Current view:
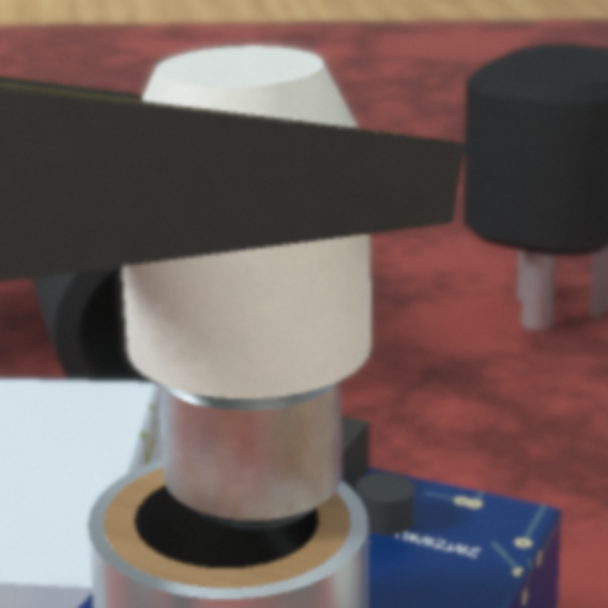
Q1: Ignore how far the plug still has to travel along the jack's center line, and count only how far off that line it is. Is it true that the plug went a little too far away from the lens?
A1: Yes
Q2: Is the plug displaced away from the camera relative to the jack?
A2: Yes
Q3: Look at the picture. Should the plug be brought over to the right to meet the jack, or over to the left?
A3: left
